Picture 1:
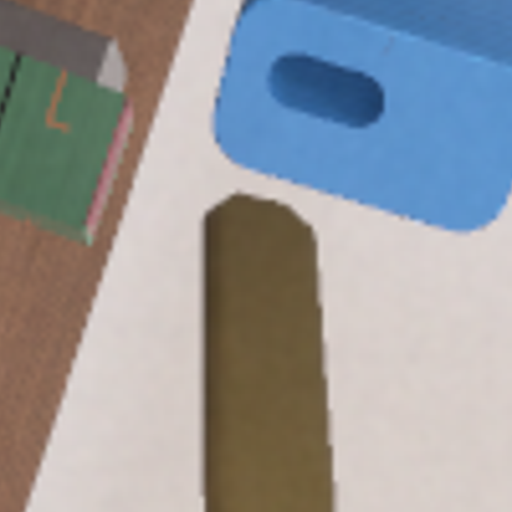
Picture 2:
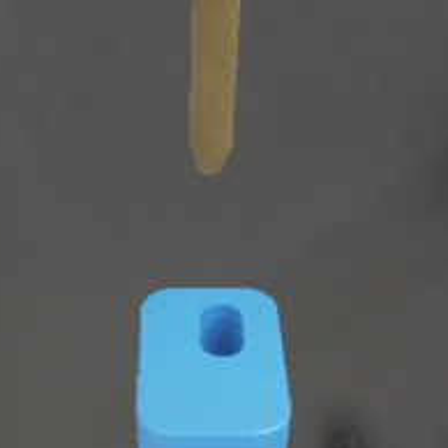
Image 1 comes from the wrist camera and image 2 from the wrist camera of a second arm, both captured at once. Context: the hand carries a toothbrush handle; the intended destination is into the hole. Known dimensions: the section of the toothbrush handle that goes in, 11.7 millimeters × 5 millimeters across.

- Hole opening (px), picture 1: (326, 91)
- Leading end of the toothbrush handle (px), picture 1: (258, 210)
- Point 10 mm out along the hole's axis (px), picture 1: (314, 137)
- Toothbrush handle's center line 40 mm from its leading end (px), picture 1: (268, 469)
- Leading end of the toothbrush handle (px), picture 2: (210, 157)
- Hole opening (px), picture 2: (221, 329)
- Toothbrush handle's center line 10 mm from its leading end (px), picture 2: (212, 78)
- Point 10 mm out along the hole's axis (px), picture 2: (223, 266)
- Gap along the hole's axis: 23.0 mm
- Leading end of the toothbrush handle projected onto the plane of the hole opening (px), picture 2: (206, 315)
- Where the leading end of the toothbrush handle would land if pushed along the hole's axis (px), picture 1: (289, 98)

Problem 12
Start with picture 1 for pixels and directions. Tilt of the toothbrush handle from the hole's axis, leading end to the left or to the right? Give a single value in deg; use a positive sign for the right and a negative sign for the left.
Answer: -10

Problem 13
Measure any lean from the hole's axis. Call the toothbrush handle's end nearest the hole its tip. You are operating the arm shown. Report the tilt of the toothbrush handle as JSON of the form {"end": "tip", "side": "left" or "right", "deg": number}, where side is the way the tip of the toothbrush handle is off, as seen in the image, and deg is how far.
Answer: {"end": "tip", "side": "left", "deg": 10}

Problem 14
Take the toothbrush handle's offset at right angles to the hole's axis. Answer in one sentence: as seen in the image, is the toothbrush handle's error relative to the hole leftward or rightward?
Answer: Its error is leftward.

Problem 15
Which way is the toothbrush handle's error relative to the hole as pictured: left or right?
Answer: Left

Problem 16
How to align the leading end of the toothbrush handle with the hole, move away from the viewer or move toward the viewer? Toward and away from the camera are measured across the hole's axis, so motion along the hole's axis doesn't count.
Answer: Toward

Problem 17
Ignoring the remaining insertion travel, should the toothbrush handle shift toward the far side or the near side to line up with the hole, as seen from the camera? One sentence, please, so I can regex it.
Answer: It should shift toward the near side.

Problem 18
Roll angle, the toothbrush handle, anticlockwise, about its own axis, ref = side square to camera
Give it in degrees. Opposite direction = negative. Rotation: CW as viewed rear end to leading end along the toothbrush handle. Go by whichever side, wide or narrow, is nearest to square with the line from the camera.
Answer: -17

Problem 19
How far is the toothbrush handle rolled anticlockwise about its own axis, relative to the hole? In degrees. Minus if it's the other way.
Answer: -1
